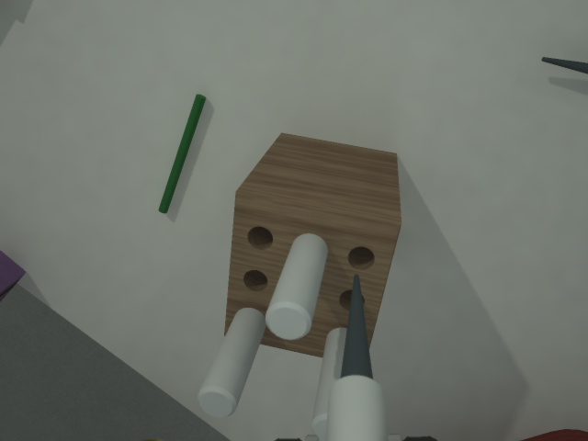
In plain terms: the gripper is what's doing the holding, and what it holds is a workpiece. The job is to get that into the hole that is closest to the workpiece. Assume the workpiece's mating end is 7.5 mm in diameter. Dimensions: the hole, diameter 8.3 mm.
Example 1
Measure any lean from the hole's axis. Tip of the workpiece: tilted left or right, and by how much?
Left by 3.2°

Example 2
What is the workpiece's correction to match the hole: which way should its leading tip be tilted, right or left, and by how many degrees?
Right, 3.2 degrees

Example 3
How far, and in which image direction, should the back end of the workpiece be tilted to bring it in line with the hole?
3.2° to the left

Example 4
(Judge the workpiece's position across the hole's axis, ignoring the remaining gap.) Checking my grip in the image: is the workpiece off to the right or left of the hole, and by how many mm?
Left, 1 mm
